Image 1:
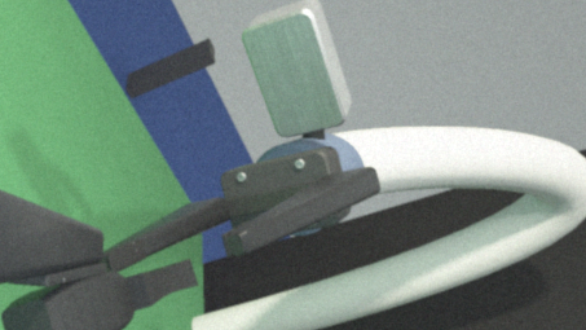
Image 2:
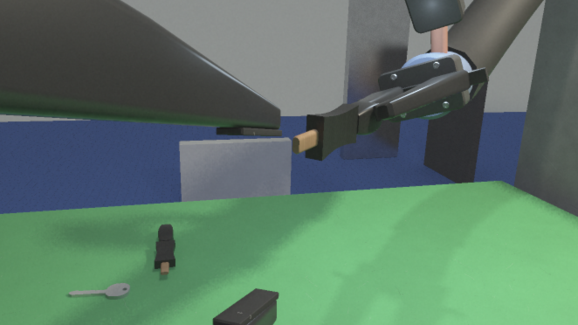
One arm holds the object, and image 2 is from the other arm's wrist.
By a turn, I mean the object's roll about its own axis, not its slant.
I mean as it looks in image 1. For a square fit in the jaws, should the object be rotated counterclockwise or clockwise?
Clockwise
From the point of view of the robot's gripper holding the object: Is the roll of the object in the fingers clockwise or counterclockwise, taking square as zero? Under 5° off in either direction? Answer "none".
Counterclockwise
